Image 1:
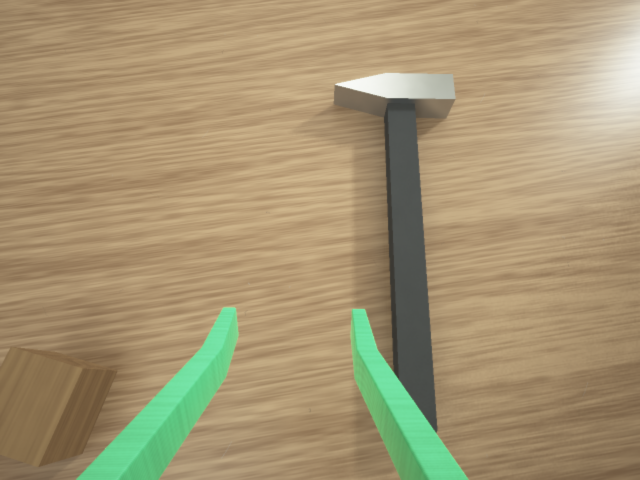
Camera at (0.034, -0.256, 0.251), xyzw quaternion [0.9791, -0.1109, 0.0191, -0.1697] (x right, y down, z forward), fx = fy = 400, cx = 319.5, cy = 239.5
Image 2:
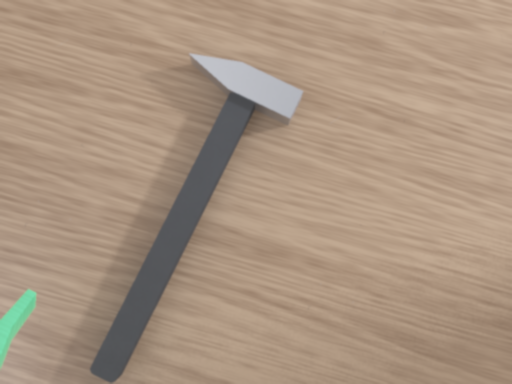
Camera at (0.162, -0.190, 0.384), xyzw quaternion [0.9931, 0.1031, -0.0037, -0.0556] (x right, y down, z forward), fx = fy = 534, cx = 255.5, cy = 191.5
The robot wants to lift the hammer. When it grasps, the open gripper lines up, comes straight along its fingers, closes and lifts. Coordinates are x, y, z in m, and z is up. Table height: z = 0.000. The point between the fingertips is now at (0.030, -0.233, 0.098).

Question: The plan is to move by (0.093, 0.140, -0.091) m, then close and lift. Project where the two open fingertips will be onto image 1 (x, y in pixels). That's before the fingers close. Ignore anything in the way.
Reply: (358, 120) and (417, 121)

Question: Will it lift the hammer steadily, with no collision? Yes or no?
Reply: Yes

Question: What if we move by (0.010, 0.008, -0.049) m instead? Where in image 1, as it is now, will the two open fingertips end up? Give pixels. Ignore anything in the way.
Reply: (273, 316) and (359, 317)

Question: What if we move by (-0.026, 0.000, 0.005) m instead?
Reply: (163, 336) and (282, 337)

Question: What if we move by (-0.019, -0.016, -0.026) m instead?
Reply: (209, 378) and (311, 379)

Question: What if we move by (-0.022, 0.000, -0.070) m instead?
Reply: (222, 349) and (302, 350)

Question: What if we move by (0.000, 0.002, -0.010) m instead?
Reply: (241, 321) and (348, 322)

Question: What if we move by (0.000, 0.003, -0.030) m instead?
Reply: (248, 324) and (344, 325)

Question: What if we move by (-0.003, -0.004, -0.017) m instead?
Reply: (238, 340) and (342, 341)

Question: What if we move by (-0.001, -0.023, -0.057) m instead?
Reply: (264, 385) and (351, 386)
